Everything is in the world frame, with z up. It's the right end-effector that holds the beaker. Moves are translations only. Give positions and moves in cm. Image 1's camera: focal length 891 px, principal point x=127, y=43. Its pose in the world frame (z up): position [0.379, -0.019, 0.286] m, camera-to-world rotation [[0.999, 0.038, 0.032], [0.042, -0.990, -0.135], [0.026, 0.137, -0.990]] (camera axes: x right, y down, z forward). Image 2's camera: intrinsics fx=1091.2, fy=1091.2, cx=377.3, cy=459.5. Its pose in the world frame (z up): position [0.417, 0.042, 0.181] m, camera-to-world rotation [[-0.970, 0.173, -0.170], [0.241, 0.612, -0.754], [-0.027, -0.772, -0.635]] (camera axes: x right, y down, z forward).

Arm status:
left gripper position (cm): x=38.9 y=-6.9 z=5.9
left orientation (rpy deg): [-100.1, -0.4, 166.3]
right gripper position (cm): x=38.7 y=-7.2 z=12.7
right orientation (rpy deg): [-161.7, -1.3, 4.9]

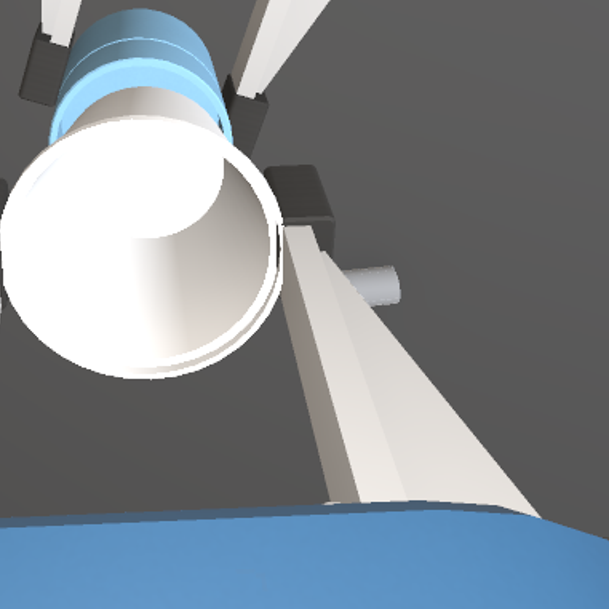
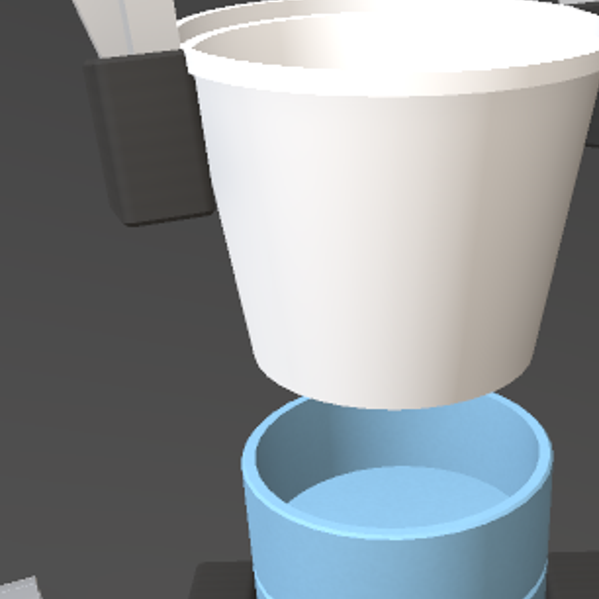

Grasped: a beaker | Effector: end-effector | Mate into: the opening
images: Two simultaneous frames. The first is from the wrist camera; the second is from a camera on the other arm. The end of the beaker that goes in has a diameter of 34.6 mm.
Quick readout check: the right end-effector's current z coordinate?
12.7 cm

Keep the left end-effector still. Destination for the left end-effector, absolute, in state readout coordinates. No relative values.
x=38.9 y=-6.9 z=5.9

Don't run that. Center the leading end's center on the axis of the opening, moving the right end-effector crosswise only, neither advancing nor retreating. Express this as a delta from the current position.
x=-0.1 y=-0.3 z=0.0

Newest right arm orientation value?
[-161.7, -1.3, 4.9]
